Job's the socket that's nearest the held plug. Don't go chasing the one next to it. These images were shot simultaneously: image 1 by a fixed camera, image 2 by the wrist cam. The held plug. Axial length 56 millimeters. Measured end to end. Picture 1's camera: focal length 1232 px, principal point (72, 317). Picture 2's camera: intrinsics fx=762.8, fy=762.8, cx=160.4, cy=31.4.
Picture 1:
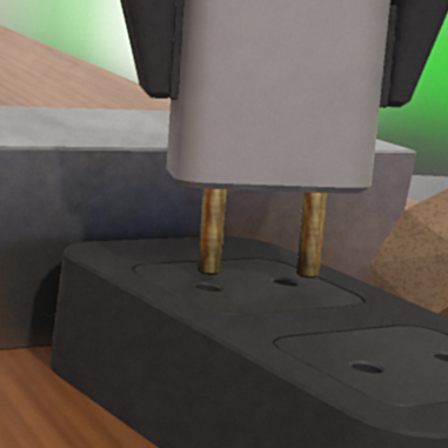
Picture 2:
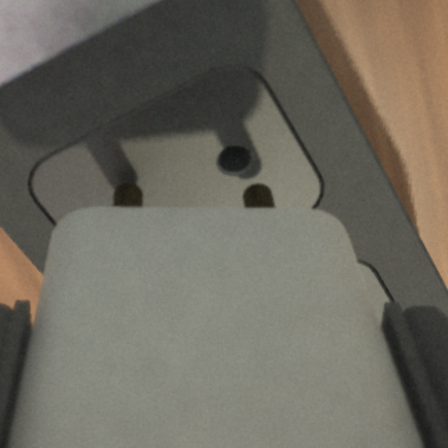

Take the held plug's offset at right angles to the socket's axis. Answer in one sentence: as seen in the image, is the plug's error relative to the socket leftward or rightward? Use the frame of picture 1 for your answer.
Its error is rightward.

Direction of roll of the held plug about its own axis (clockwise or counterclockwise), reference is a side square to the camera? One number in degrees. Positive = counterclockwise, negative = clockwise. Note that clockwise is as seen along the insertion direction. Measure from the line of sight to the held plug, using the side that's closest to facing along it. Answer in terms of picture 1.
+11

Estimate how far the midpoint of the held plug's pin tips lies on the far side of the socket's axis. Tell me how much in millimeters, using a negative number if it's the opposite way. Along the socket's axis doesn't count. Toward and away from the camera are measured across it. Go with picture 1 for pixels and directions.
+1

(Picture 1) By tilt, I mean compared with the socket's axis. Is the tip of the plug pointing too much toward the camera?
Yes

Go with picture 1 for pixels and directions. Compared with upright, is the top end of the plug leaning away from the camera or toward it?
away

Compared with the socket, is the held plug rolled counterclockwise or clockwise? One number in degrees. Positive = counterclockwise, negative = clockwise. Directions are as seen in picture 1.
-30

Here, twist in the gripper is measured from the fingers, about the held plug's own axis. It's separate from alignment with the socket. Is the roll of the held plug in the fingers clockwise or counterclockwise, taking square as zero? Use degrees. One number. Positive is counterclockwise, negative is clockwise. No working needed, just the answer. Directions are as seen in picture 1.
0
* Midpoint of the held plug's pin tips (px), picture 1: (258, 274)
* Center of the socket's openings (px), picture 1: (247, 284)
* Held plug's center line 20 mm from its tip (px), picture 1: (266, 170)
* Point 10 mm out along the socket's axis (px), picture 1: (256, 233)
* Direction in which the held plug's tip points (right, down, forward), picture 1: [-0.04, 0.97, 0.26]
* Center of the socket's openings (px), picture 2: (179, 188)
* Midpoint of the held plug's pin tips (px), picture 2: (192, 193)
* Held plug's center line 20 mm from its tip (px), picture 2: (198, 288)
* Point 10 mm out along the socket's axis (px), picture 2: (186, 233)
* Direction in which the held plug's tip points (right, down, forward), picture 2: [0.00, -0.39, 0.92]
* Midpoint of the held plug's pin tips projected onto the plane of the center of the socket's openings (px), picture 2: (191, 185)
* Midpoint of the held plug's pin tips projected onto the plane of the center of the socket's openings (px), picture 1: (256, 284)

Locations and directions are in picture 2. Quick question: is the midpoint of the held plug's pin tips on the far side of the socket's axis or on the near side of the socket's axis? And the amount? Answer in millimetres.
0 mm
